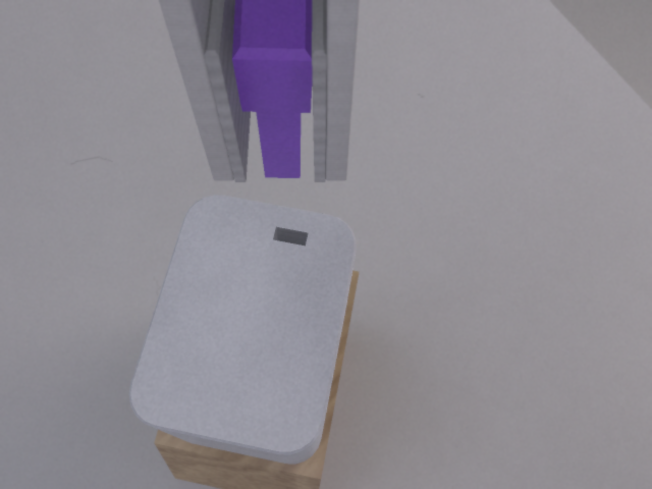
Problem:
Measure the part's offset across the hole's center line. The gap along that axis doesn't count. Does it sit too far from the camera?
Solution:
Yes.
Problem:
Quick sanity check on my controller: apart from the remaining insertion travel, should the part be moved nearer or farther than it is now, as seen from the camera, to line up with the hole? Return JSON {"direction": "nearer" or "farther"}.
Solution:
{"direction": "nearer"}
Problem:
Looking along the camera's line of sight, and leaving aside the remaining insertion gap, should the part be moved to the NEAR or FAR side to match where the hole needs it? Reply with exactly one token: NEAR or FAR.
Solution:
NEAR
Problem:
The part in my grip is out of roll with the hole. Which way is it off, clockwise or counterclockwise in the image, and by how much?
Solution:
Counterclockwise, by 11.3°.
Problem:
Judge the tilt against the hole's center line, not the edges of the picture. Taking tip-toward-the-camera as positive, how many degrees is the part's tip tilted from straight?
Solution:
-7.2 degrees
